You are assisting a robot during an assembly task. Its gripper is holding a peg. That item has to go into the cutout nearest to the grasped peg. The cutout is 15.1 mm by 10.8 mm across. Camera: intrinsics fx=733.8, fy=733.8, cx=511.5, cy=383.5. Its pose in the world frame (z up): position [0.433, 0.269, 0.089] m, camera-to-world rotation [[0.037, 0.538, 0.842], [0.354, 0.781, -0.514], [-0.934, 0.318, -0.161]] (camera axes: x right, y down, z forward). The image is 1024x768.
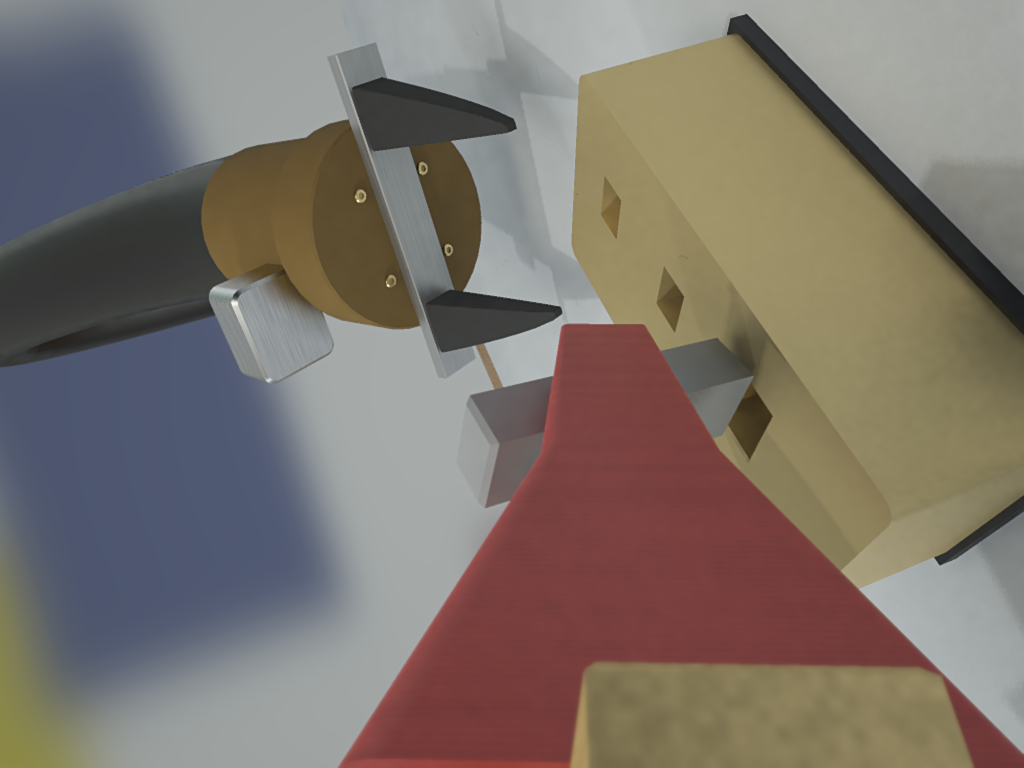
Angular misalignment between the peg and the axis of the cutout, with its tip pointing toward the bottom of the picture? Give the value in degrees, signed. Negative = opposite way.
3
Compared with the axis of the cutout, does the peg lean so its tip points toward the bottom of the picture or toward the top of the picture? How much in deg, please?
Down, 3 deg
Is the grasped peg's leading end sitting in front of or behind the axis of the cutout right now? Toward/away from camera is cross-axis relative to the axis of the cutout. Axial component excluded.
In front
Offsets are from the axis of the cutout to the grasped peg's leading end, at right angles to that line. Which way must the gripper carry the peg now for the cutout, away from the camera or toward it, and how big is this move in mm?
Away from the camera, 2.2 mm.
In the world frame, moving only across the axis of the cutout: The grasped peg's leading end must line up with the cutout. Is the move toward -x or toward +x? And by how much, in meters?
+x, 0.0040 m
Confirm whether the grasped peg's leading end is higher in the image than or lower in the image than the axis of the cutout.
Higher
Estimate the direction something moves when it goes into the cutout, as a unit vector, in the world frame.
[0.00, 0.00, -1.00]
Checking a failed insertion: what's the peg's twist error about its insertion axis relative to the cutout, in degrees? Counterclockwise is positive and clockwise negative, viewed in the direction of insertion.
9°
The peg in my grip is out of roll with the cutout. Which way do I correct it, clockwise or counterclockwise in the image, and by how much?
Clockwise, by 9°.
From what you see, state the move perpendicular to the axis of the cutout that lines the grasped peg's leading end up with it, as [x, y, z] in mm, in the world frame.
[4.0, 3.5, 0.0]
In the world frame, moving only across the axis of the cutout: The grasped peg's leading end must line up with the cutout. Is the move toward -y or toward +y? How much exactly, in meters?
+y, 0.0035 m
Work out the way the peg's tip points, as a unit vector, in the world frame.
[0.28, -0.07, -0.96]
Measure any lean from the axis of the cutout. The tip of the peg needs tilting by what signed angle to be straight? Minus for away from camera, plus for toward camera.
+17°
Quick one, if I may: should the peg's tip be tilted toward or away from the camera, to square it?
Toward
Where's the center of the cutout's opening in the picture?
(741,412)
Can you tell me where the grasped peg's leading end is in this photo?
(723,386)
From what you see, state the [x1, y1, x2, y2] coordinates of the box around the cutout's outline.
[715, 360, 771, 460]
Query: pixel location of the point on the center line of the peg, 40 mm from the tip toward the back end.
(502,445)
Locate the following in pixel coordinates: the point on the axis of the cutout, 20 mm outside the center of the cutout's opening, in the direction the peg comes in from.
(629,452)
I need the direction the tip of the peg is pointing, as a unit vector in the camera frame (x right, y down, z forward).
[0.88, -0.20, 0.43]
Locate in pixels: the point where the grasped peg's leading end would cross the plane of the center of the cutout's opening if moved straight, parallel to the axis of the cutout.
(735,382)
